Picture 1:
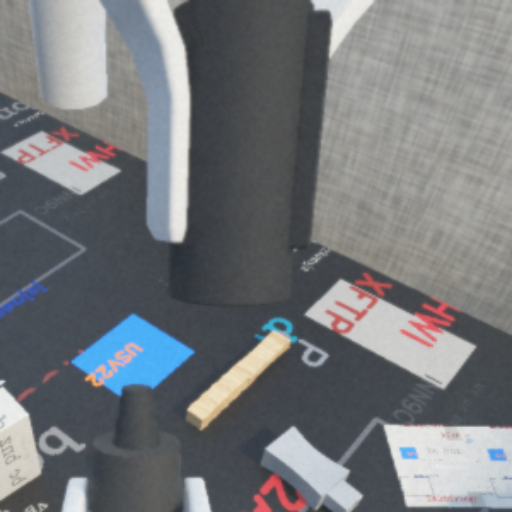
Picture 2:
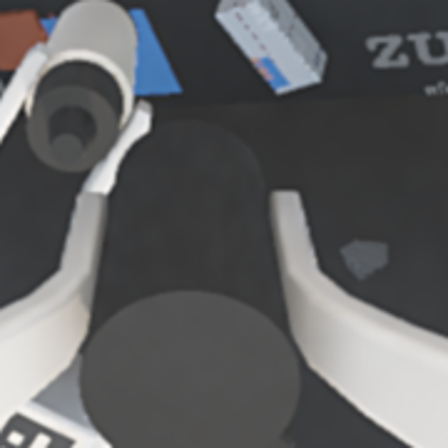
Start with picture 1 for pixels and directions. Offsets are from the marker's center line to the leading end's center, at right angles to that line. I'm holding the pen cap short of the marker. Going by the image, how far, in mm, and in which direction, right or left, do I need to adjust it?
13 mm, left
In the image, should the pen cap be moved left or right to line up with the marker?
Left
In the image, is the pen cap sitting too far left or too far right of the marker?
Right
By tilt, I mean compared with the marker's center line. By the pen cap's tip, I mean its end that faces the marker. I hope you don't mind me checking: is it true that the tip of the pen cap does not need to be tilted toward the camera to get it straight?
No
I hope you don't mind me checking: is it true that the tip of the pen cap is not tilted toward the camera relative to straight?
Yes
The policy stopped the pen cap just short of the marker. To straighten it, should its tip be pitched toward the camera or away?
Its tip should be pitched toward the camera.
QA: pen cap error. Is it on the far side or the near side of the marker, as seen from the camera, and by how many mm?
Far side, 9 mm
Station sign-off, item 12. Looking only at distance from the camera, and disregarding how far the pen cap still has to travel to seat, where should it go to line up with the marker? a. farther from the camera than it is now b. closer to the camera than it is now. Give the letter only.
b
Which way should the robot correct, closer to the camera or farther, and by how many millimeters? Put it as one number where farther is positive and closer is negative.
-9 mm
